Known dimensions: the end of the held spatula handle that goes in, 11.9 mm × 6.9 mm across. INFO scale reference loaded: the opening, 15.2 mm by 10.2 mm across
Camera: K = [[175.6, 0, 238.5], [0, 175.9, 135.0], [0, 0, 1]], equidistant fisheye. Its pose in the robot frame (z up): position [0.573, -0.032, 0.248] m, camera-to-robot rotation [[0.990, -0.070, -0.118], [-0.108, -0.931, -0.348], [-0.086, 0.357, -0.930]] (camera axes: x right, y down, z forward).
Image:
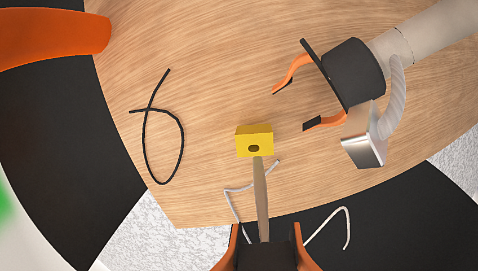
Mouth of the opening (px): (253, 148)
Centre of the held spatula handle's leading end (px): (257, 157)
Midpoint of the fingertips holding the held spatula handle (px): (266, 229)
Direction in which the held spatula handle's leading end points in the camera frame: [0.05, -0.30, 0.95]
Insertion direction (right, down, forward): [0.09, -0.36, 0.93]
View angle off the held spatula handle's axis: 25°
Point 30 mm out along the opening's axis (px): (253, 159)
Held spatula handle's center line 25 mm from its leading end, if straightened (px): (257, 168)
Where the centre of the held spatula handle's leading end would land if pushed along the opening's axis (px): (257, 149)
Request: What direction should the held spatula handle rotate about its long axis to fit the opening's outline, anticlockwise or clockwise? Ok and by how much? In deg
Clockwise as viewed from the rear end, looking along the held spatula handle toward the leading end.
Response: Unclear from this view: probably between 21° clockwise and 8° anticlockwise. A closer look or another angle would help.
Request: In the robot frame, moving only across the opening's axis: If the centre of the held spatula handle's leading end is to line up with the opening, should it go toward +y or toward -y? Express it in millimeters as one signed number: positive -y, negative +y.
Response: -1.2
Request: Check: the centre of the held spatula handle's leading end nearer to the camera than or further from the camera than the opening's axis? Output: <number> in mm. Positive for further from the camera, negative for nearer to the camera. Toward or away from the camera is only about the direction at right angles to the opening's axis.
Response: 0.8
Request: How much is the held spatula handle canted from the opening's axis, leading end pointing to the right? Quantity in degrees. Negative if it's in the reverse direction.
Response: -2
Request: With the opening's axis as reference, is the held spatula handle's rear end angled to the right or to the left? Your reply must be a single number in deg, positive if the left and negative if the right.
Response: -2
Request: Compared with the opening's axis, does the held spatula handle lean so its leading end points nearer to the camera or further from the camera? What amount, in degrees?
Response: 3° further
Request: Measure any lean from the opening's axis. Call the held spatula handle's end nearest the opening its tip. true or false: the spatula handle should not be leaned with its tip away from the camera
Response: true
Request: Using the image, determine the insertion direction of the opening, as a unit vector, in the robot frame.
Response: [0.00, 0.00, -1.00]
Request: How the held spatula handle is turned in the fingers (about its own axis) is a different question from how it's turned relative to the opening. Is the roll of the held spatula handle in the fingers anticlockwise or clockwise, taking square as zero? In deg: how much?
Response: Unclear from this view: probably between 19° clockwise and 10° anticlockwise. I'd look again from closer, or from another side.
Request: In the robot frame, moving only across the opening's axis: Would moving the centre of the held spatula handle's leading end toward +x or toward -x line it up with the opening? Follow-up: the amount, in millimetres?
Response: 4.4 mm -x
